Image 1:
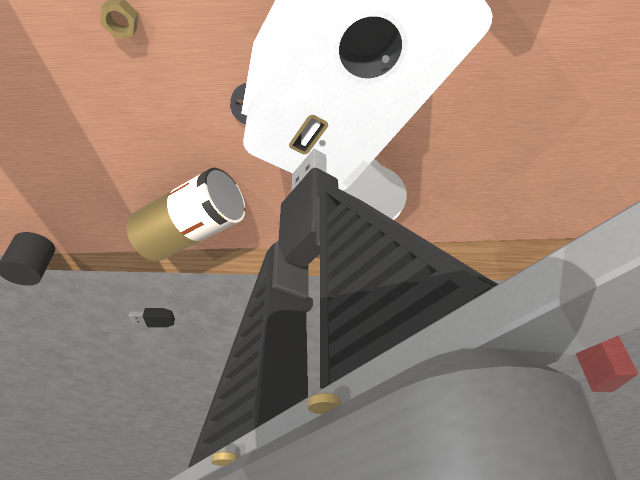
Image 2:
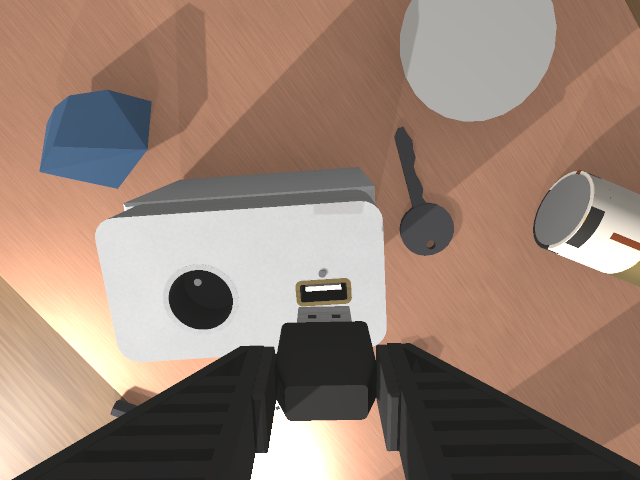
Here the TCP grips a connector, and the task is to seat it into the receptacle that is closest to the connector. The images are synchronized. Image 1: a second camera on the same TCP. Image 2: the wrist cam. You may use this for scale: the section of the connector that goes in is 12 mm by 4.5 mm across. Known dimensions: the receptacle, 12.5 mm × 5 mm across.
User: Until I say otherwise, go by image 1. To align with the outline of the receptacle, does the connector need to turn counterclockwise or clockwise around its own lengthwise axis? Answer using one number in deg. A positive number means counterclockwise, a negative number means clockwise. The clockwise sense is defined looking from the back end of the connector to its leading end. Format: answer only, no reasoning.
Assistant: 3
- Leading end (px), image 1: (308,164)
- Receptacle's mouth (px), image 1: (308,135)
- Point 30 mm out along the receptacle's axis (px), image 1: (308,200)
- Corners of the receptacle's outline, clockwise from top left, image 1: (311,117), (325,124), (305,151), (291,145)
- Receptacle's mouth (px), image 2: (323,292)
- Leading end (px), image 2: (324,314)
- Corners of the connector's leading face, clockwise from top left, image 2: (298,306), (349,305), (349,323), (298,324)
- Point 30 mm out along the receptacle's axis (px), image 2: (324,348)
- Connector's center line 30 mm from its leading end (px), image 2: (326,390)
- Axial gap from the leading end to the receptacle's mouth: 14.5 mm
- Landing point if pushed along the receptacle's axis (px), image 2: (323,291)
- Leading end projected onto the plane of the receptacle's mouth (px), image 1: (308,135)
